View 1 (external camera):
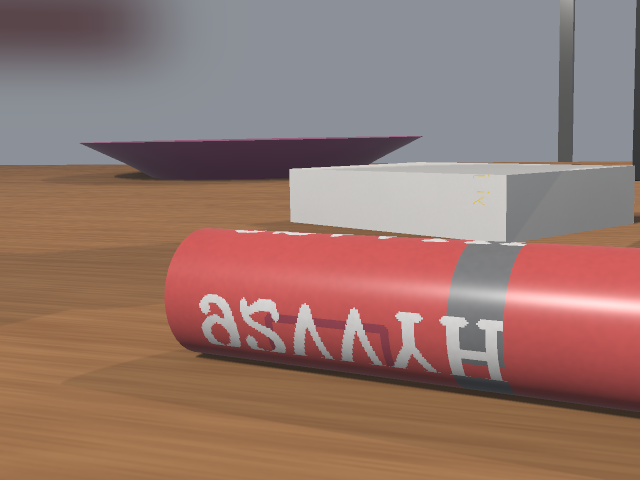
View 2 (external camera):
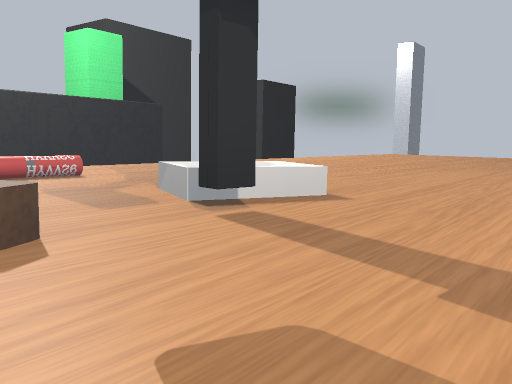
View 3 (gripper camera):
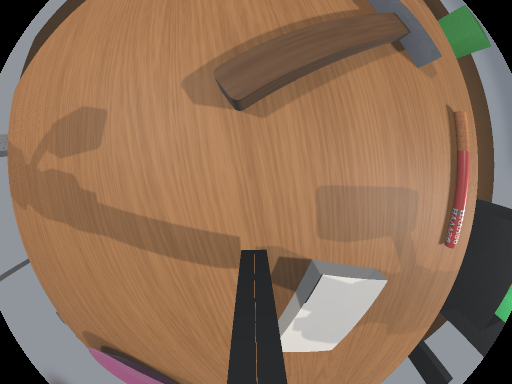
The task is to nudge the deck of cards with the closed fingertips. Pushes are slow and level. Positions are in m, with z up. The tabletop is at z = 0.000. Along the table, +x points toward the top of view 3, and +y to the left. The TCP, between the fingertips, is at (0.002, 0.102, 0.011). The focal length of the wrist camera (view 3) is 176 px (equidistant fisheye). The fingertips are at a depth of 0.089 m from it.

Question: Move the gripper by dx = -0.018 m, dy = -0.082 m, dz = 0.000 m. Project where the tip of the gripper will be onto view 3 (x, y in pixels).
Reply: (372, 275)

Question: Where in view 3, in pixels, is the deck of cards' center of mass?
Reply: (325, 315)

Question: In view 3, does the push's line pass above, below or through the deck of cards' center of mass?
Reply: Above it

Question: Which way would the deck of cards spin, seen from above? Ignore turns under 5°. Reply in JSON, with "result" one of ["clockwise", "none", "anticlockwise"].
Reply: {"result": "clockwise"}
